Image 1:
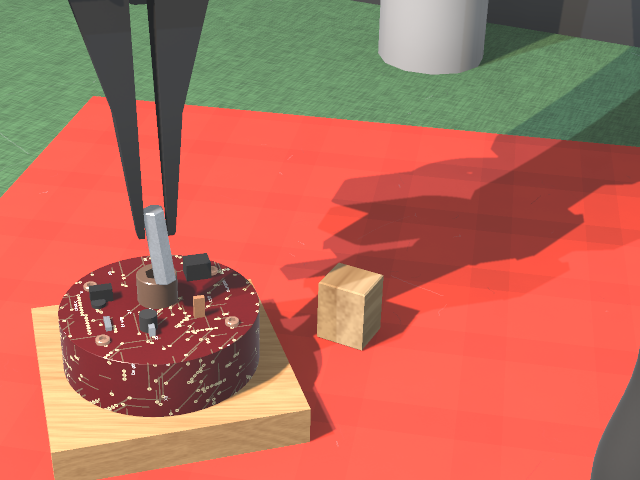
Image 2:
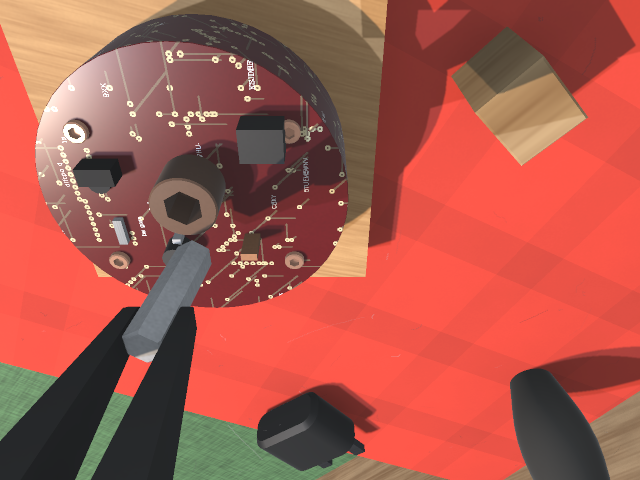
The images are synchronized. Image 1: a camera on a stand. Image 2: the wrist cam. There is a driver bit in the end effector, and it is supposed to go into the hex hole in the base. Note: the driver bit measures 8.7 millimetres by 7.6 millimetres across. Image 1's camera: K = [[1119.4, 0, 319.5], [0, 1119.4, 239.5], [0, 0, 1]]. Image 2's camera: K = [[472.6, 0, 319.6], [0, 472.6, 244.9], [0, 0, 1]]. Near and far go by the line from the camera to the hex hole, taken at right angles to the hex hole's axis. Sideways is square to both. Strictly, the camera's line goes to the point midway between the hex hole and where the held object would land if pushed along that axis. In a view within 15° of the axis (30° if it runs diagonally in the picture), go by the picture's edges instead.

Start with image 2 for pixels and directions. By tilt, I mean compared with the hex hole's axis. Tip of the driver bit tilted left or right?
Right
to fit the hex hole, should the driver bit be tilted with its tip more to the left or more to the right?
left
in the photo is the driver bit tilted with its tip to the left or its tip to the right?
right
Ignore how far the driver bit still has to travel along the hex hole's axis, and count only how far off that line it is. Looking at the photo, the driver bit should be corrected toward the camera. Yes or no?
Yes
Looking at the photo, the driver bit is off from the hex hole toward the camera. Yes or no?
No
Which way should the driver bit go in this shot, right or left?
It should go left.
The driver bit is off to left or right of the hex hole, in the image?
Right
